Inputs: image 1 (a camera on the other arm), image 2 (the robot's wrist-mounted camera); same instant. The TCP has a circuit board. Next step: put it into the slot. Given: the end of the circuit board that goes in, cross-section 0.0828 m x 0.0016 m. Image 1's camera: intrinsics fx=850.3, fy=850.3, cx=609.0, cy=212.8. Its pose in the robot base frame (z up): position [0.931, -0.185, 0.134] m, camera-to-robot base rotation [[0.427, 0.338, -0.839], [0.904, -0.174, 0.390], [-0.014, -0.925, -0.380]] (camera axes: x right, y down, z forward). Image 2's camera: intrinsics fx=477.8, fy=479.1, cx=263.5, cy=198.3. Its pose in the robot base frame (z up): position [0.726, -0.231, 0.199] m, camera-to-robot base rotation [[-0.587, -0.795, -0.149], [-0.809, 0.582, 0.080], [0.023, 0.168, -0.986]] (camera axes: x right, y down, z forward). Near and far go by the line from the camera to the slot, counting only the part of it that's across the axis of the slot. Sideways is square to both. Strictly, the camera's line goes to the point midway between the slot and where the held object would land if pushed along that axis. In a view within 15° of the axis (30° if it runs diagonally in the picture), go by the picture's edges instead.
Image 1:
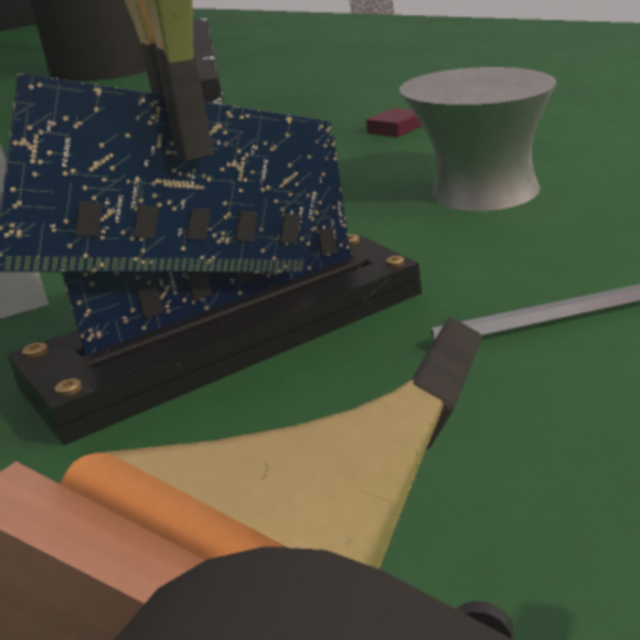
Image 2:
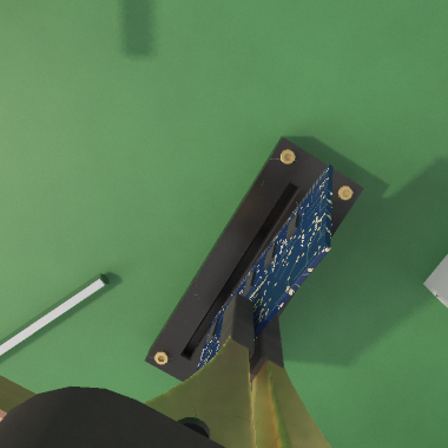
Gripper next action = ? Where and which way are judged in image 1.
Swing the circuit board's back end 19° left and 9° towards the camera, pivoting on its leading end. Move the circuit board 17.5 mm right and 4.8 mm away from the camera. Then guide it straight in.
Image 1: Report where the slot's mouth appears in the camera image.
[245, 307]
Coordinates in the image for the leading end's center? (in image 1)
[169, 271]
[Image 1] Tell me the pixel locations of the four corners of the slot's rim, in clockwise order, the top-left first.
[89, 362], [364, 259], [370, 263], [94, 367]
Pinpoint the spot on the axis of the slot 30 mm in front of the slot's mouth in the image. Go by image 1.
[226, 215]
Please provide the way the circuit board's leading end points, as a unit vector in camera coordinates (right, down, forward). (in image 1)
[-0.20, 0.97, 0.10]
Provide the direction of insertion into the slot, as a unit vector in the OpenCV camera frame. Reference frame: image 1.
[0.01, 0.93, 0.38]
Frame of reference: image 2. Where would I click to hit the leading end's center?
[266, 250]
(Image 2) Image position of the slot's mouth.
[239, 273]
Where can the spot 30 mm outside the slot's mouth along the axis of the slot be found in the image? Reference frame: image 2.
[236, 301]
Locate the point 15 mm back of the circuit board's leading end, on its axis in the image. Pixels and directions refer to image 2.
[260, 275]
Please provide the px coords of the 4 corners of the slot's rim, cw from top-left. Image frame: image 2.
[290, 183], [298, 188], [190, 358], [182, 354]
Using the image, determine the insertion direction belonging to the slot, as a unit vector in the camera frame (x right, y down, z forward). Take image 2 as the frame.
[-0.02, -0.17, 0.99]
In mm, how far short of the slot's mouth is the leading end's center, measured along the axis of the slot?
18.4 mm
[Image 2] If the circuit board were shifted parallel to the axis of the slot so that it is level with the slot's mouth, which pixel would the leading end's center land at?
[265, 238]
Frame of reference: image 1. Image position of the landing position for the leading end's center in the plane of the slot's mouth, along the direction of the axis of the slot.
[182, 328]
